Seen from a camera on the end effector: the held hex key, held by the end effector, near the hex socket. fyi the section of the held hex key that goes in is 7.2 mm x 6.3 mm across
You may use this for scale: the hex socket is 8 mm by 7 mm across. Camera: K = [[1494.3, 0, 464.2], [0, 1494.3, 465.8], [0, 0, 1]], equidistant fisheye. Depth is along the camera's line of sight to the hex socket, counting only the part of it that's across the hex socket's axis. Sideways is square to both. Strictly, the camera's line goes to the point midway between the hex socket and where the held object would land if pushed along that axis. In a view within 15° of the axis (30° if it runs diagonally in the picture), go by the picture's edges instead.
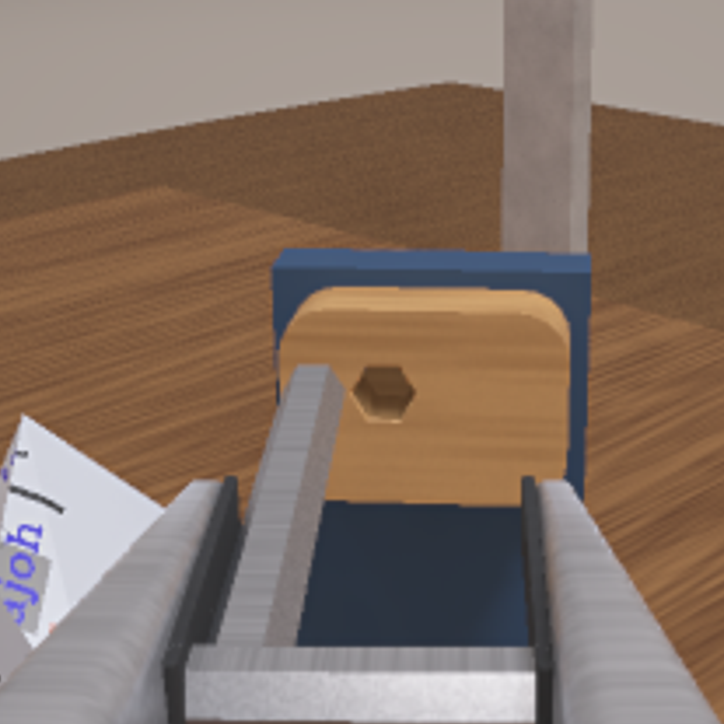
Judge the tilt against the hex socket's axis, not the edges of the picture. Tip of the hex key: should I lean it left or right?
Right.
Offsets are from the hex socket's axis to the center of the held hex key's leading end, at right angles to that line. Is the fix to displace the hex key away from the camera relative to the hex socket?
Yes
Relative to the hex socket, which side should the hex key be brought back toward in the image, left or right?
Right
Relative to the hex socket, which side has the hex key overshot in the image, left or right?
Left
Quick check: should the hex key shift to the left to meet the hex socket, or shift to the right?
It should shift to the right.
